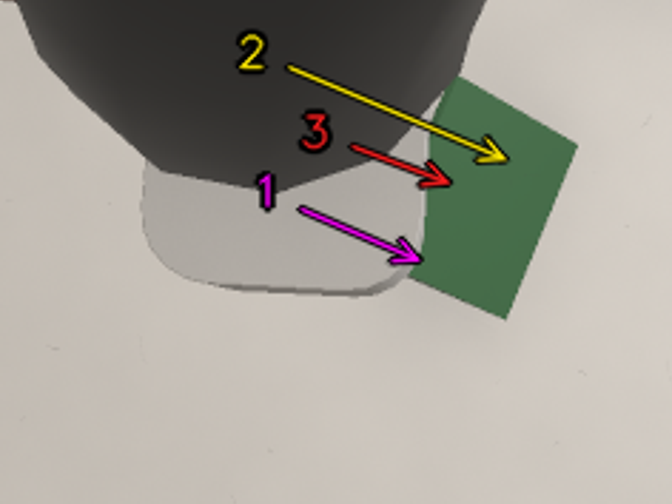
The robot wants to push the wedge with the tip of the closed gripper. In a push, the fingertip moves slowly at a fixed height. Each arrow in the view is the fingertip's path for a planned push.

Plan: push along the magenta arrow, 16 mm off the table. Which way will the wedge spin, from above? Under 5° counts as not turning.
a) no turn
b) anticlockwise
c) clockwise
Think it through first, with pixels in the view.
The push goes from (301, 209) to (417, 259).
In the view, it goes mostly right.
The center of mass is at (460, 193).
The push's line passes below the center of mass.
Pushing right, below the center of mass, turns it counterclockwise.
Answer: b
